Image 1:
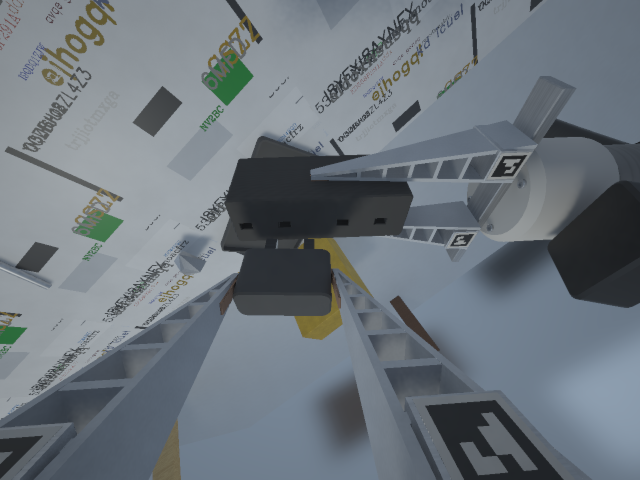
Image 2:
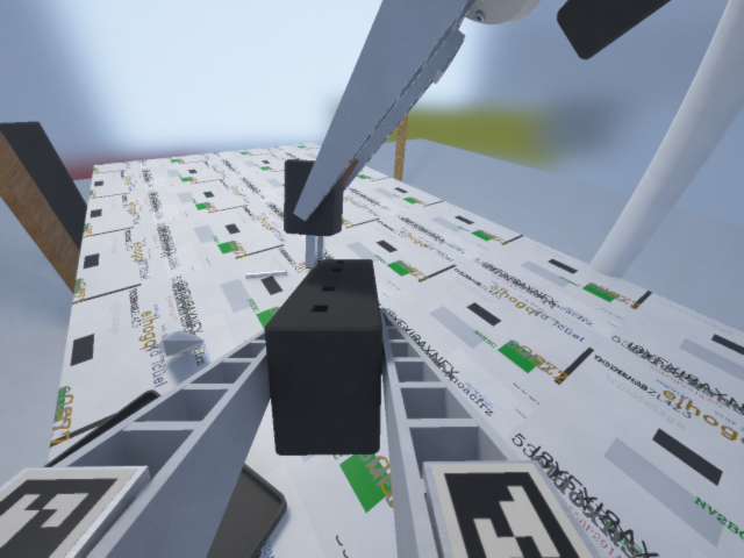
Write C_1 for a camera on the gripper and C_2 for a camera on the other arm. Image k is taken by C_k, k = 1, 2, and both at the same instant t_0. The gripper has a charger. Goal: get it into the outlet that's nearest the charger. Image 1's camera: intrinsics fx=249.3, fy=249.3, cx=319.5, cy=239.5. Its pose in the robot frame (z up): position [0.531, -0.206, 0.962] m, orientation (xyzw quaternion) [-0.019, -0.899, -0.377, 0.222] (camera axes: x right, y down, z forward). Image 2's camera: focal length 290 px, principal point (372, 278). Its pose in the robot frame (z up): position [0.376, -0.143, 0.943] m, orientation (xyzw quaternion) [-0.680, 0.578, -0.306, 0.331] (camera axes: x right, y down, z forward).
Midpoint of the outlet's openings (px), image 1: (265, 225)
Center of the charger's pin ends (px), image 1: (291, 240)
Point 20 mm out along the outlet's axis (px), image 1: (261, 252)
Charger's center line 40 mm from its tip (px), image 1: (283, 299)
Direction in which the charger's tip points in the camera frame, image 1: [0.00, -0.71, 0.71]
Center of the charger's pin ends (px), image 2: (315, 263)
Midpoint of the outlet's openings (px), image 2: (338, 265)
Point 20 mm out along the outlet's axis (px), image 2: (337, 227)
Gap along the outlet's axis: 3.5 mm
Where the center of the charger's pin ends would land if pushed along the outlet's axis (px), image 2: (315, 270)
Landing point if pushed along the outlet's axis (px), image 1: (291, 236)

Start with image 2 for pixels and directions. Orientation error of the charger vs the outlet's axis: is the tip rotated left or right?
Left

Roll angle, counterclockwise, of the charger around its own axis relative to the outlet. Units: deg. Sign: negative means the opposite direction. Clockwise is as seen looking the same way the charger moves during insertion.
-1

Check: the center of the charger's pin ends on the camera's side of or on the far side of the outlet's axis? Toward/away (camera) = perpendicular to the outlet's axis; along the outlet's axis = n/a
Camera's side

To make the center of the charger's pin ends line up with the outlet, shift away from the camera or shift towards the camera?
Away

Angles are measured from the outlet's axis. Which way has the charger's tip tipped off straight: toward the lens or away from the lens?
Toward the lens, by 2°.

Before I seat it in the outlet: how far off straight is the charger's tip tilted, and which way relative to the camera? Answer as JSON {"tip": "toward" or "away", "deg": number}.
{"tip": "toward", "deg": 2}

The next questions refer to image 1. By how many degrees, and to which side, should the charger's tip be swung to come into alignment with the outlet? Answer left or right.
3 degrees, left
